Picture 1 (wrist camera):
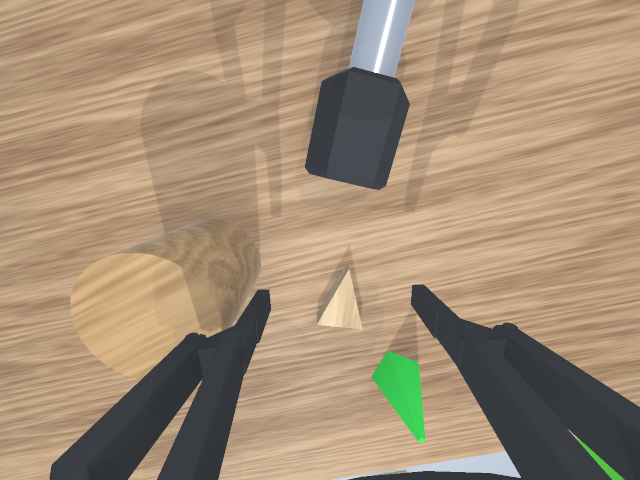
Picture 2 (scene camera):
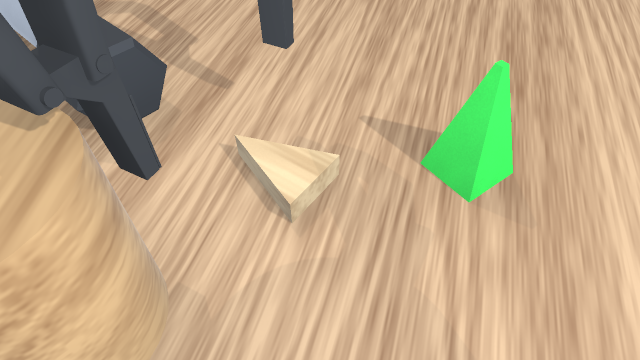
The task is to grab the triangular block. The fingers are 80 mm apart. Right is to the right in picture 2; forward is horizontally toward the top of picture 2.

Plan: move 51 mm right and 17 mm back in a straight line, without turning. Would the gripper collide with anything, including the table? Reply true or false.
false
